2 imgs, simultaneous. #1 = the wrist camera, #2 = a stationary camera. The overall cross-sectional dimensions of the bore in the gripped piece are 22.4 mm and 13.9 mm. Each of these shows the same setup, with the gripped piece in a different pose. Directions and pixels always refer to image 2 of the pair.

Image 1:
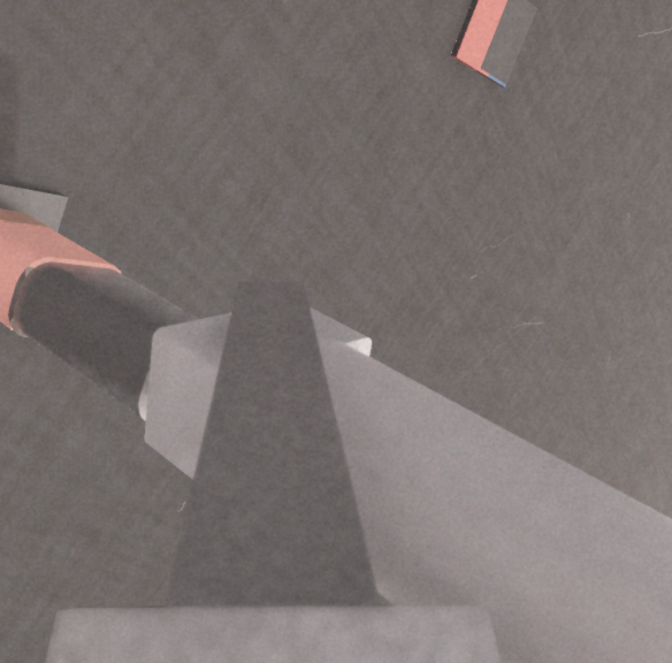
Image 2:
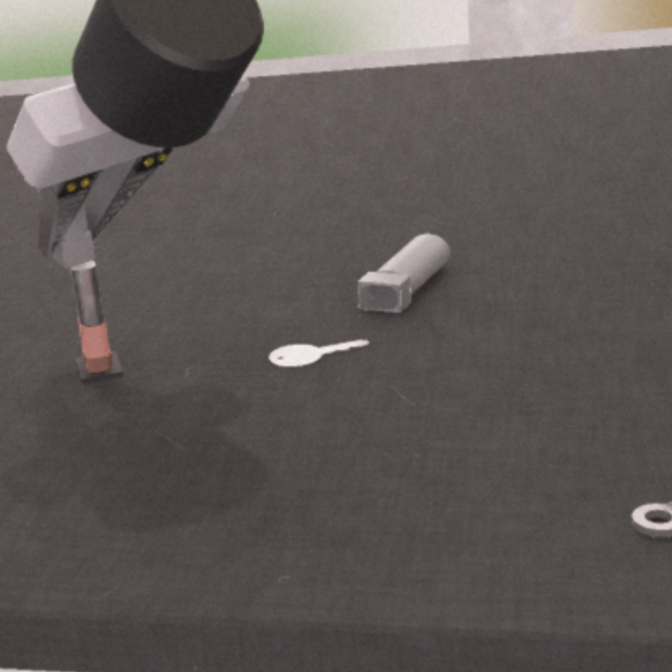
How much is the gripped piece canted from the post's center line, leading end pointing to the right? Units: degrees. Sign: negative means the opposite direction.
+1

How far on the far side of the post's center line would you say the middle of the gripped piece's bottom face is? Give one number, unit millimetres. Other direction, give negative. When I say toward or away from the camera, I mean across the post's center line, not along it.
-2.1

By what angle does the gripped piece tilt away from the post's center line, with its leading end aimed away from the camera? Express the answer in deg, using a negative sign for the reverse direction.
+5

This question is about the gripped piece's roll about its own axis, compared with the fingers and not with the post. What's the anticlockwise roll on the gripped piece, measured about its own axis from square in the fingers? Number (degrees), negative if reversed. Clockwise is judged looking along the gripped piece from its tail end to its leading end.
-13
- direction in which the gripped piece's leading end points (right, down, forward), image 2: [0.13, 0.83, 0.55]
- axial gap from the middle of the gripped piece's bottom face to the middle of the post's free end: 5.2 mm

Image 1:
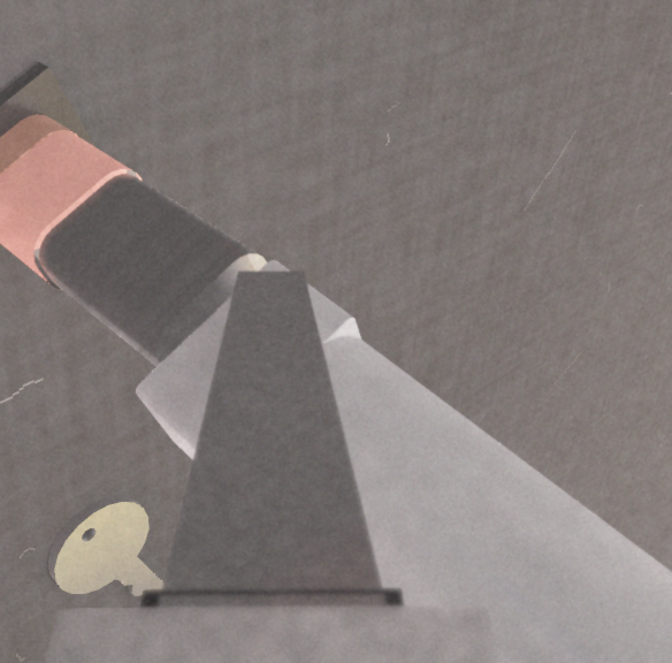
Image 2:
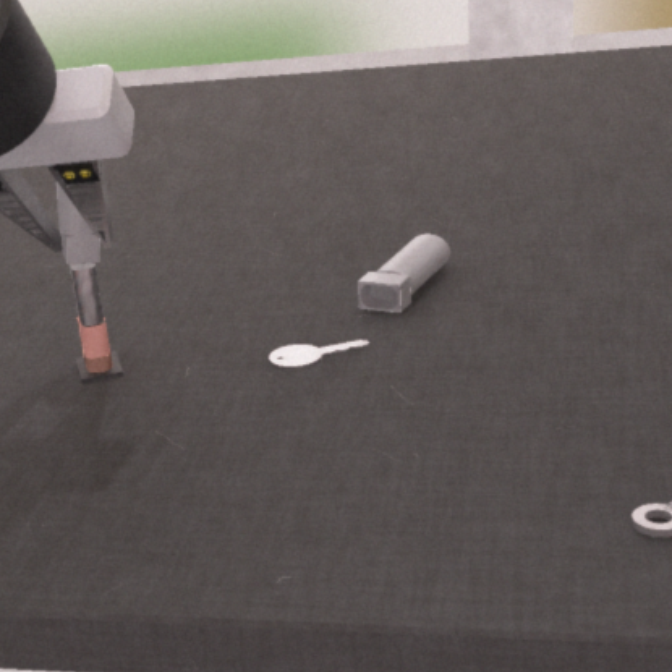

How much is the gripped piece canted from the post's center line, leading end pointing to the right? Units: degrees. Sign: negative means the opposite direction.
-6

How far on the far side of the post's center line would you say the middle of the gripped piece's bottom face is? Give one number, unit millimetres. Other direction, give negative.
-3.7

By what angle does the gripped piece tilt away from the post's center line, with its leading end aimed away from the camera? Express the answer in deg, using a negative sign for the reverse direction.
+1

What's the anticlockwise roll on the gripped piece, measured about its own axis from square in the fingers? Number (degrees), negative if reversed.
+26
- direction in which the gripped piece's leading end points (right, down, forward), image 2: [0.01, 0.88, 0.47]
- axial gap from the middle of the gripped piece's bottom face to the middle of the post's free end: 5.3 mm

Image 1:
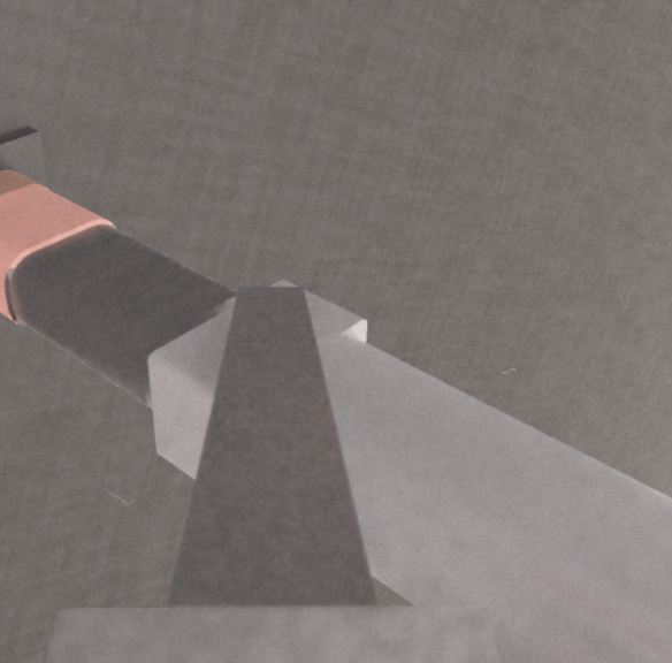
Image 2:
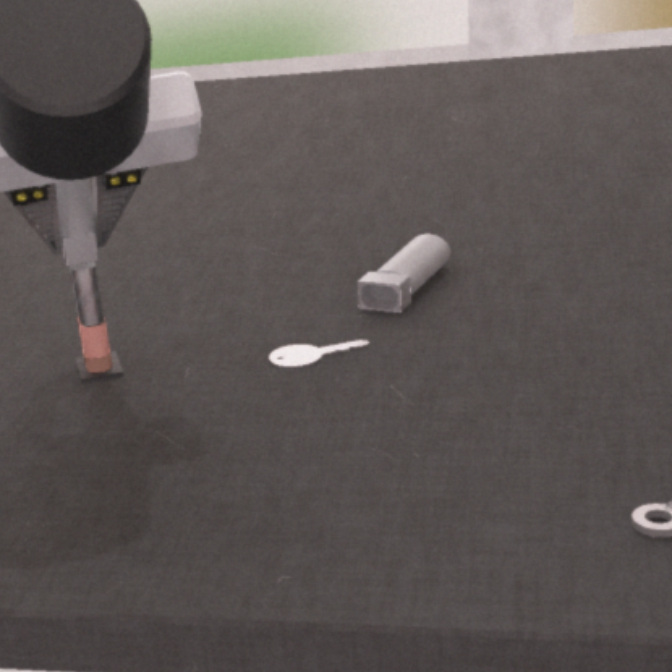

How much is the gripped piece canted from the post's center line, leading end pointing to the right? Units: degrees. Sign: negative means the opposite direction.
0

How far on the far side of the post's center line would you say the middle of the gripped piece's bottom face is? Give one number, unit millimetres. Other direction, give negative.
0.0

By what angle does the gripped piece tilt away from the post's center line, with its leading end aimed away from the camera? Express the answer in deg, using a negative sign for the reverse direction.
0

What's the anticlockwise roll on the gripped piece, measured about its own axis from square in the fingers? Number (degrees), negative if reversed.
0
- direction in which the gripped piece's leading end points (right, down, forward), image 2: [0.12, 0.88, 0.46]
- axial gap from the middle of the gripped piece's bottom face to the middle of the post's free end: 3.9 mm

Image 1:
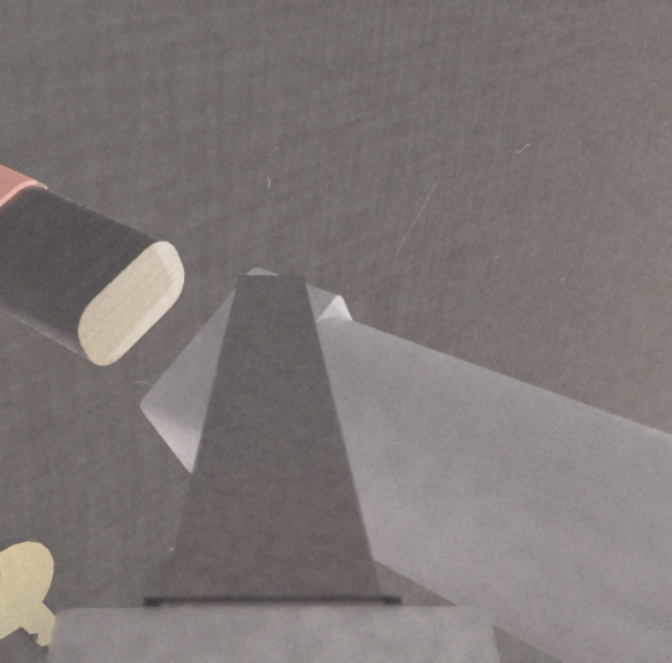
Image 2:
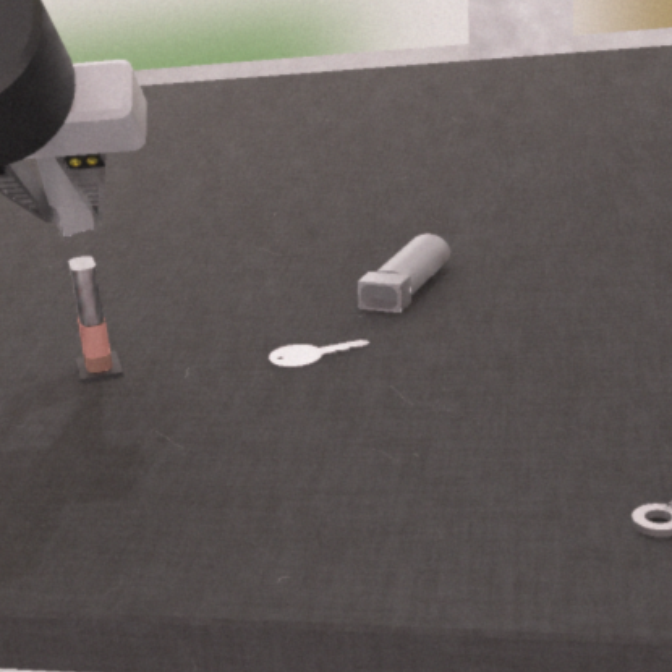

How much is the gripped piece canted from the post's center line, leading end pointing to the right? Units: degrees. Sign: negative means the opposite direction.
+6

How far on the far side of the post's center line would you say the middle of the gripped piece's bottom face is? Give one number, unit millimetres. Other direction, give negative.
-3.1

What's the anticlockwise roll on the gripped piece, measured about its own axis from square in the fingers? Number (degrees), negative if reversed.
+23
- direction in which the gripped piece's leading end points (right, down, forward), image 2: [0.22, 0.86, 0.46]
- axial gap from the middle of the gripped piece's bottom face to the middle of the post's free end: 21.2 mm
